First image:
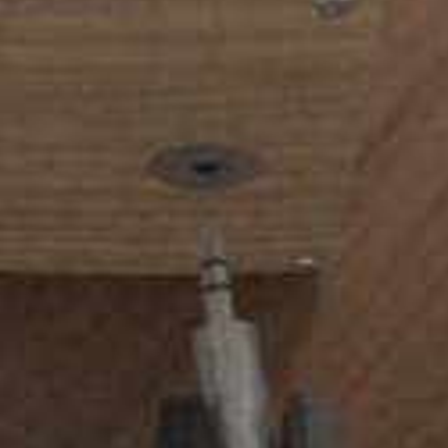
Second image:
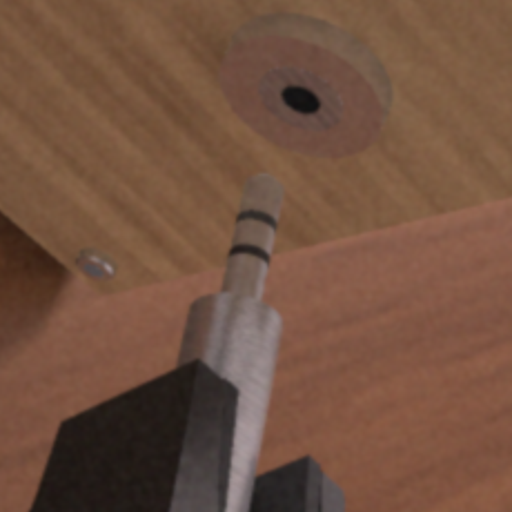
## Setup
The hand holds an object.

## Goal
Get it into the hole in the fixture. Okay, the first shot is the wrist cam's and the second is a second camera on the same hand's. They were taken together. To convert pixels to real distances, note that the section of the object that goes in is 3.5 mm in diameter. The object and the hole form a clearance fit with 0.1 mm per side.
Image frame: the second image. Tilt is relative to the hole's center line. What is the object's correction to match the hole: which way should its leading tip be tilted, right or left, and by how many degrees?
Right, 9.3 degrees
